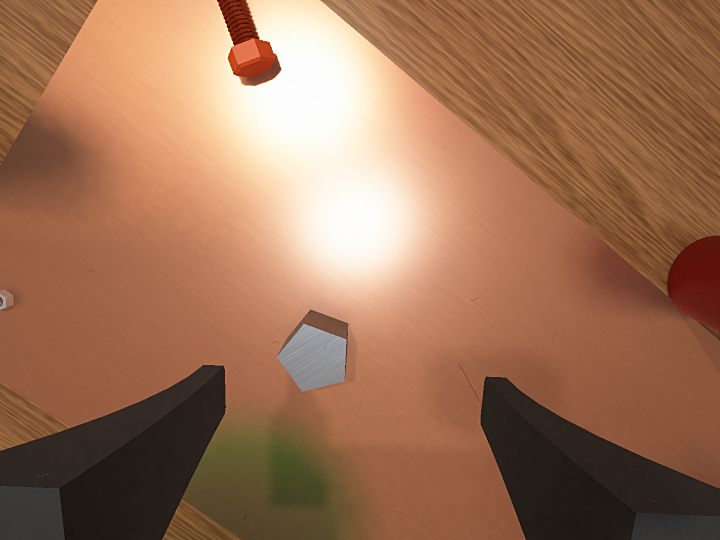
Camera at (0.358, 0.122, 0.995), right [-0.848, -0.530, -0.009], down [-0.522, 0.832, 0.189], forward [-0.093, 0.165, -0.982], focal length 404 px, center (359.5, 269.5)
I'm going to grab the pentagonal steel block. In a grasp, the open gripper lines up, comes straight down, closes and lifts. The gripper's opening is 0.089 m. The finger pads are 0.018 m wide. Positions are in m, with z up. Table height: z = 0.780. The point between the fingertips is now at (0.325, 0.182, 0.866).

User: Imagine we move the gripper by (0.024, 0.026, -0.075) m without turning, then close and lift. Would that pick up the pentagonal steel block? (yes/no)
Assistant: yes

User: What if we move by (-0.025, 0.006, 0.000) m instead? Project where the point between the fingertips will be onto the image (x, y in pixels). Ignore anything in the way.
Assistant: (405, 442)

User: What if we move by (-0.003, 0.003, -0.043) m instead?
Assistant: (358, 356)

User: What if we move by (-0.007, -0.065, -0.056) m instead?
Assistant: (444, 230)

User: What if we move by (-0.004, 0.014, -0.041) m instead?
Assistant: (346, 378)
